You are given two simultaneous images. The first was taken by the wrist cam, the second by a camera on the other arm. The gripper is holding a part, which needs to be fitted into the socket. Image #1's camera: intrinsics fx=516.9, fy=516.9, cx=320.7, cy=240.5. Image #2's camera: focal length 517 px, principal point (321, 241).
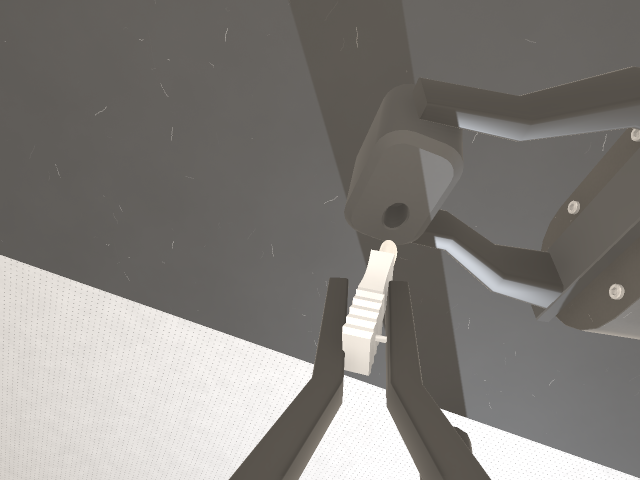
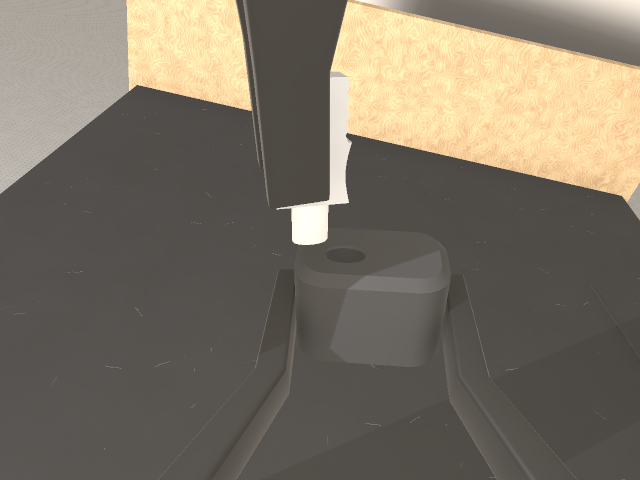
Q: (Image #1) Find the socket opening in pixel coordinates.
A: (395, 216)
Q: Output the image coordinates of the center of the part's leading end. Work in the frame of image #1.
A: (388, 251)
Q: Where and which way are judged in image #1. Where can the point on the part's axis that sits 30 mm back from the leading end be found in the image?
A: (363, 331)
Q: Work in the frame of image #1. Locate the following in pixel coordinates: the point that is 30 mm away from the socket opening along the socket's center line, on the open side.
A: (385, 299)
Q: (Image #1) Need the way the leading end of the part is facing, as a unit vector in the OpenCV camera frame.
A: [0.30, -0.62, 0.72]
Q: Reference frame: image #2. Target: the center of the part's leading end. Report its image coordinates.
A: (309, 240)
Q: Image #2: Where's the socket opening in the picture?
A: (345, 254)
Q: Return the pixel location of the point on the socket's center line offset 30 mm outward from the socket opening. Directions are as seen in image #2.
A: (348, 137)
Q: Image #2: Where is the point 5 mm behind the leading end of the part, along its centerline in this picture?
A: (310, 220)
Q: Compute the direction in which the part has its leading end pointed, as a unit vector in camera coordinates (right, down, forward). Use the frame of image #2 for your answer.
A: [-0.02, 0.89, 0.46]
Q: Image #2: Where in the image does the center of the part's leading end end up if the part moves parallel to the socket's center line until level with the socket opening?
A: (310, 257)
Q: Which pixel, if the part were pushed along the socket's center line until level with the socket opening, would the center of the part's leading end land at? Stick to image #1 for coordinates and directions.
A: (390, 238)
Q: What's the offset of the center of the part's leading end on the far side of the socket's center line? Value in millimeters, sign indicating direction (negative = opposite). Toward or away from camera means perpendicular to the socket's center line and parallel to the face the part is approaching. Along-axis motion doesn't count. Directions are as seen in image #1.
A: 8.6
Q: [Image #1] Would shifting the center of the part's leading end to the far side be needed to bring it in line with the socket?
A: No
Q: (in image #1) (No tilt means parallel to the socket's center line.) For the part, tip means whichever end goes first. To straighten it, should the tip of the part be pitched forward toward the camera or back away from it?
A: The tip should be pitched forward toward the camera.
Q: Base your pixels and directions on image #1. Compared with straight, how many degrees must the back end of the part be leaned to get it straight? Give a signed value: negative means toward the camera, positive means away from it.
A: +2.9°
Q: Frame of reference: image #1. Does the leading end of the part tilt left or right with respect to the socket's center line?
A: Right
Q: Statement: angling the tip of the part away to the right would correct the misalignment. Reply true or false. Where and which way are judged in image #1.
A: false
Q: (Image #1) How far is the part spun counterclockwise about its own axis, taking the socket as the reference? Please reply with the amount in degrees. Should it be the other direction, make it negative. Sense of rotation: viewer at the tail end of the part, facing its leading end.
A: 20.4
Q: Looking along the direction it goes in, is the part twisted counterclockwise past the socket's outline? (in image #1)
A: Yes.
